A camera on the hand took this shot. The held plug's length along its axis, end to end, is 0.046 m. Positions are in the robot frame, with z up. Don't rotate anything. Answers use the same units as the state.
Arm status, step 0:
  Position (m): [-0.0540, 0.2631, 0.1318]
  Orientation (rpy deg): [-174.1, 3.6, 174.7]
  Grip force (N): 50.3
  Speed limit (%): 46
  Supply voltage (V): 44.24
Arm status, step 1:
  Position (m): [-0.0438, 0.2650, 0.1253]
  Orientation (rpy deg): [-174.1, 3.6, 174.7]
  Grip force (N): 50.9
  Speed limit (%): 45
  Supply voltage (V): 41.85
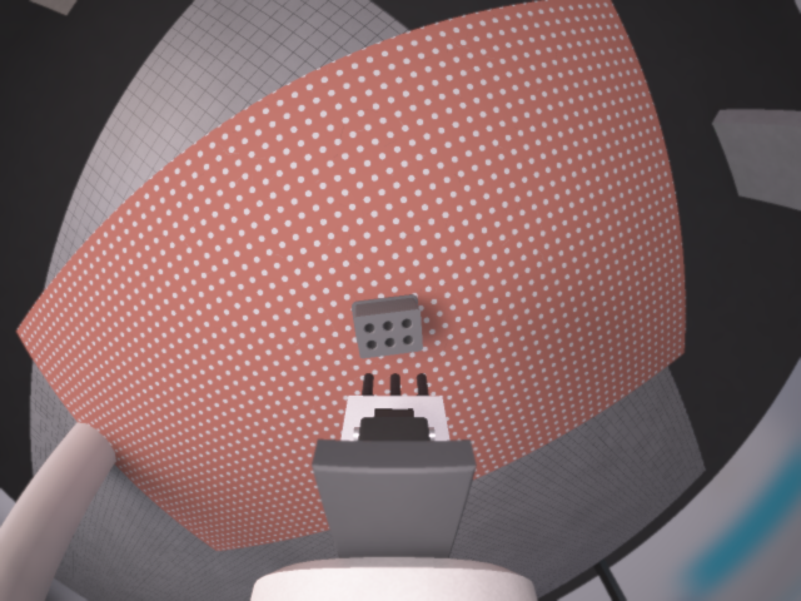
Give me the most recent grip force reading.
50.9 N
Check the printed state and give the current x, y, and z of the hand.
[-0.0438, 0.2650, 0.1253]
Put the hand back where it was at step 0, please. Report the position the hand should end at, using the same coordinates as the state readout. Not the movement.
[-0.0540, 0.2631, 0.1318]
